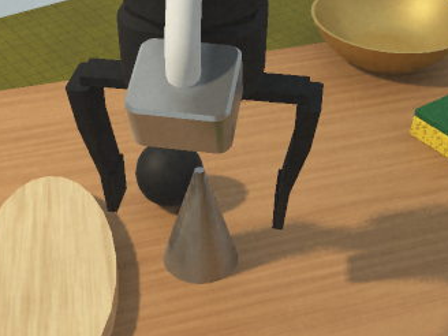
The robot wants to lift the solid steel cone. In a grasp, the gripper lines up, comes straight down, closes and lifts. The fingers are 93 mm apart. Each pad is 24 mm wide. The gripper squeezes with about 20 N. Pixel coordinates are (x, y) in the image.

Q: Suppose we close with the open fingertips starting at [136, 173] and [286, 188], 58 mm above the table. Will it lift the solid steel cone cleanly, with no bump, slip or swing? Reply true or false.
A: true
